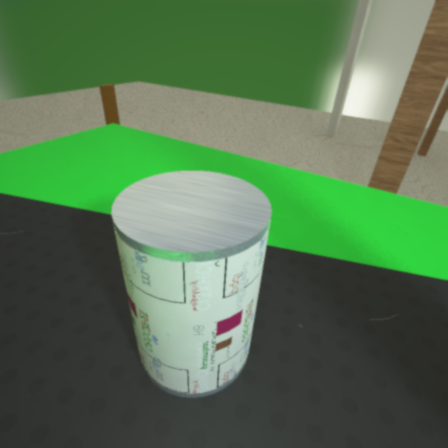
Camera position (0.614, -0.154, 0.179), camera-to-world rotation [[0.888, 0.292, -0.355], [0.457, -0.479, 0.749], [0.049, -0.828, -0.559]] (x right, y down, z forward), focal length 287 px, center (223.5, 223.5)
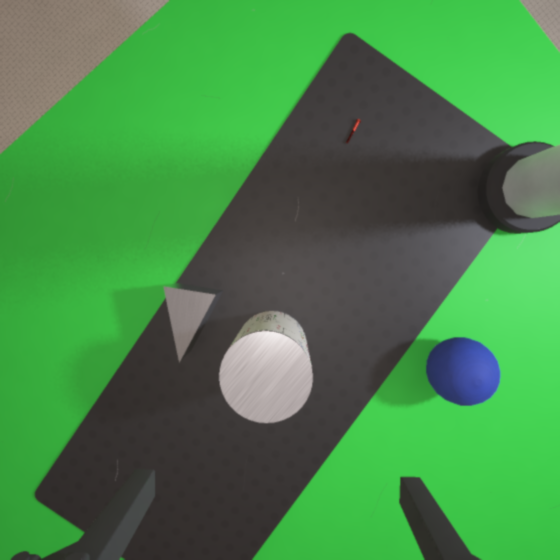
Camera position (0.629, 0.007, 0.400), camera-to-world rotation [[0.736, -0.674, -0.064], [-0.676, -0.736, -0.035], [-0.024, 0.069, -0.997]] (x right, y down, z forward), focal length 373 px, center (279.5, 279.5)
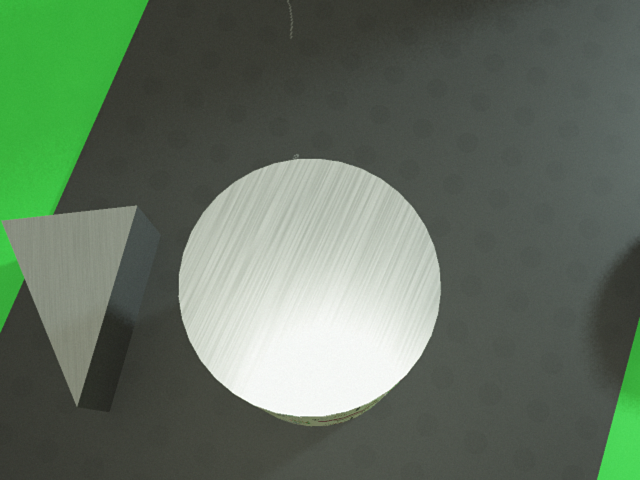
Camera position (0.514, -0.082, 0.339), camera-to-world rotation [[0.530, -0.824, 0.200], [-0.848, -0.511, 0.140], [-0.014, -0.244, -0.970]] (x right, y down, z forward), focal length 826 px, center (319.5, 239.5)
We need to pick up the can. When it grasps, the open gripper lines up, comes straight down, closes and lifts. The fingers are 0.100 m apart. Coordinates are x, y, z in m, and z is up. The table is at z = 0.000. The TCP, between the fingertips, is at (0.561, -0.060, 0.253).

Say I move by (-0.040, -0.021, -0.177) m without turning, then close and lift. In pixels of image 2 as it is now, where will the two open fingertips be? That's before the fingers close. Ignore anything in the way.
(209, 407) and (321, 410)

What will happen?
It slips out as the fingers close.

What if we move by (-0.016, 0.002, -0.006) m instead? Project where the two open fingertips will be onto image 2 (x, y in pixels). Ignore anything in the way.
(128, 495) and (362, 502)

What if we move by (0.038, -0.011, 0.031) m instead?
(229, 489) and (542, 498)

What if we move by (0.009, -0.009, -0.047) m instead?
(209, 431) and (397, 436)

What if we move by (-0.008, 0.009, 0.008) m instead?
(118, 492) and (375, 499)

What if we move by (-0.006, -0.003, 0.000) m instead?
(149, 499) and (393, 506)

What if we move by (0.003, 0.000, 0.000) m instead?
(159, 479) and (404, 486)

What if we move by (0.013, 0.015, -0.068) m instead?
(194, 379) and (365, 383)

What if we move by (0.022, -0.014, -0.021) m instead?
(224, 447) and (442, 453)
